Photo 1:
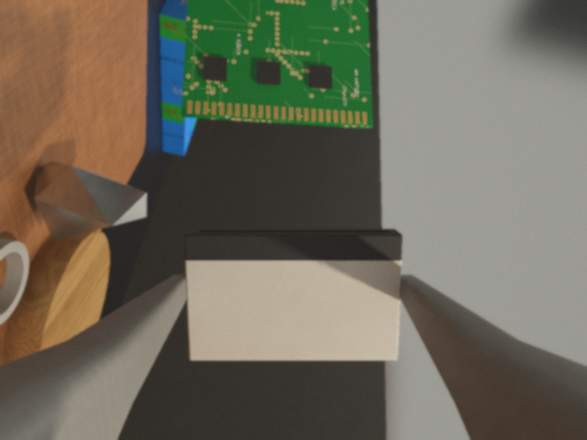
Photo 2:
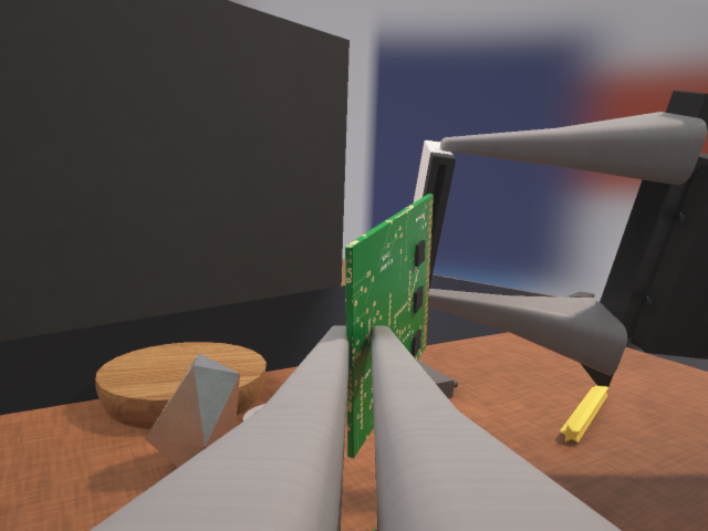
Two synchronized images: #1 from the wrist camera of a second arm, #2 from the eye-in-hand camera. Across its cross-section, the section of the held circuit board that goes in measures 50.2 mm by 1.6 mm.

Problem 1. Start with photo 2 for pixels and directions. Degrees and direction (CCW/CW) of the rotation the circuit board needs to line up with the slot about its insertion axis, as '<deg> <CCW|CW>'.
8.3 CW
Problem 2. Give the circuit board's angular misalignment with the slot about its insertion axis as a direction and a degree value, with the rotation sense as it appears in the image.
anticlockwise 8.3 deg
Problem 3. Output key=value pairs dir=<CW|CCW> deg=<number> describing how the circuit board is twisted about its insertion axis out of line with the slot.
dir=CCW deg=8.3
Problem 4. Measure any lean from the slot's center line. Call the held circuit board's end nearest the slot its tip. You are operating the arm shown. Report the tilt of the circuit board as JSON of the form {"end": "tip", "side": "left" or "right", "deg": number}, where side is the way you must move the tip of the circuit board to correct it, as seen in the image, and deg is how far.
{"end": "tip", "side": "left", "deg": 19.5}
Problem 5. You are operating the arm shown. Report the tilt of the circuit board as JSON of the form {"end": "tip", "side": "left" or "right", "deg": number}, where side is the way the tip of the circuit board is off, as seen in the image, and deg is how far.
{"end": "tip", "side": "right", "deg": 19.5}
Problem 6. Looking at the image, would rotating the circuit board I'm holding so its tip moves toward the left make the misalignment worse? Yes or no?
No
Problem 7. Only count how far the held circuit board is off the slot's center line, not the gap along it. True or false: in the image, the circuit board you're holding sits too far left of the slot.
True
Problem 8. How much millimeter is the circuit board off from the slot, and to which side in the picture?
3.7 mm to the left
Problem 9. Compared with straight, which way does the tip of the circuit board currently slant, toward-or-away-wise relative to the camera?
Away from the camera
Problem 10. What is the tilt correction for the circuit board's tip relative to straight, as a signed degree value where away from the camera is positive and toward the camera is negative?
-8.6°
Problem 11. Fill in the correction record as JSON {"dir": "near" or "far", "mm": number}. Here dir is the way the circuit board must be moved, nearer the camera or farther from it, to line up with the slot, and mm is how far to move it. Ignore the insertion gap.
{"dir": "near", "mm": 2.3}
